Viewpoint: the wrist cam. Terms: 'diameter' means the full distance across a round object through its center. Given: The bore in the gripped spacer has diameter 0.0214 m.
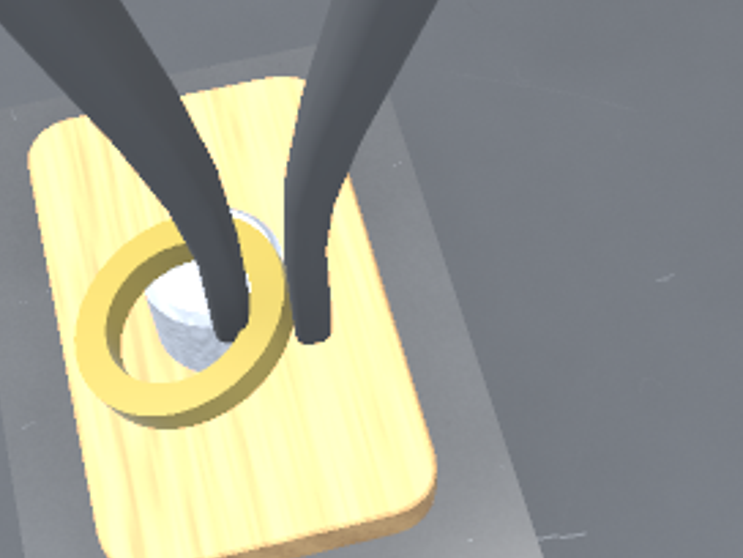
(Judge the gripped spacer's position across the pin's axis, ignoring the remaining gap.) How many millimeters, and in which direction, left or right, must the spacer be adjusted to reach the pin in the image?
4.8 mm, right
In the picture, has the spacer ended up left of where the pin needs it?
Yes
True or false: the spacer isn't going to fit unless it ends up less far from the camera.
False
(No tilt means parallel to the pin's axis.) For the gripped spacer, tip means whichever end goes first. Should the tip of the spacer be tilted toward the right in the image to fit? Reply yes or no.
no
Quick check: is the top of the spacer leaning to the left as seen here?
Yes.
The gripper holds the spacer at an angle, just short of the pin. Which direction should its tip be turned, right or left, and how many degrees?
Left, 17.8 degrees
